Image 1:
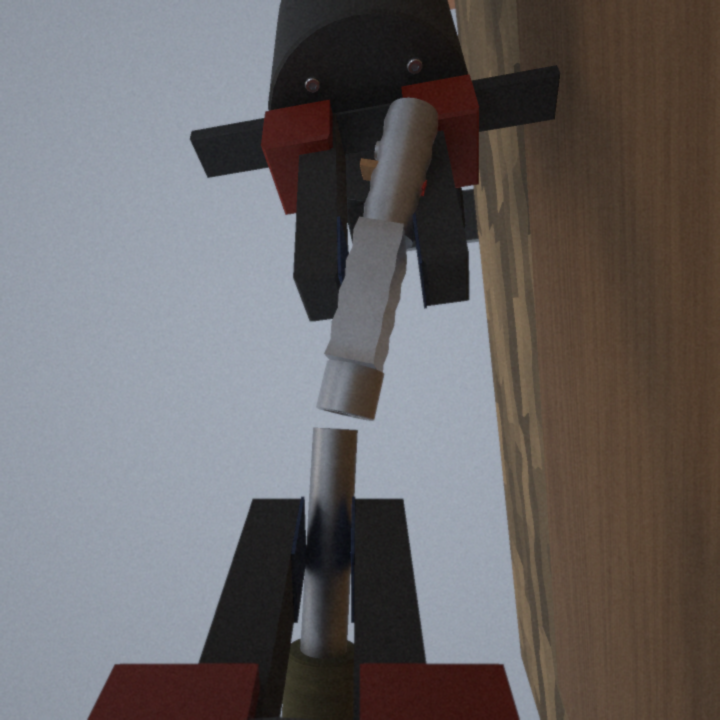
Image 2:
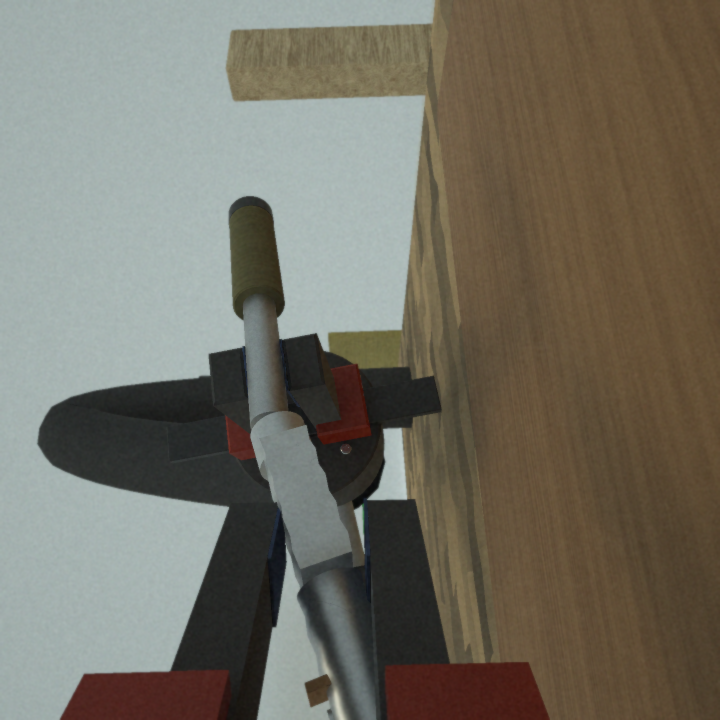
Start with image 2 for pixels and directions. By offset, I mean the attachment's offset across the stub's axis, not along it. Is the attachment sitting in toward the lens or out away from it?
in

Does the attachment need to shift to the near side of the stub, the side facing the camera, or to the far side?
far

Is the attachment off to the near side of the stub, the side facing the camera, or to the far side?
near

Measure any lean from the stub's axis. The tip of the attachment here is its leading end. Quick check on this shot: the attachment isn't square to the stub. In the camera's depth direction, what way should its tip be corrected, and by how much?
Toward the camera, 4°

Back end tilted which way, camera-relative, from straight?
Toward the camera.

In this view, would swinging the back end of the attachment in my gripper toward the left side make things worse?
No

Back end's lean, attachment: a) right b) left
a

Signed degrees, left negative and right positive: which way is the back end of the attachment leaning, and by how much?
+9°

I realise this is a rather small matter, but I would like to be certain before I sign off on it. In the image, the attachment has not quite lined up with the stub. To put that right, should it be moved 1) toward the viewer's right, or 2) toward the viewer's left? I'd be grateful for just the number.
2
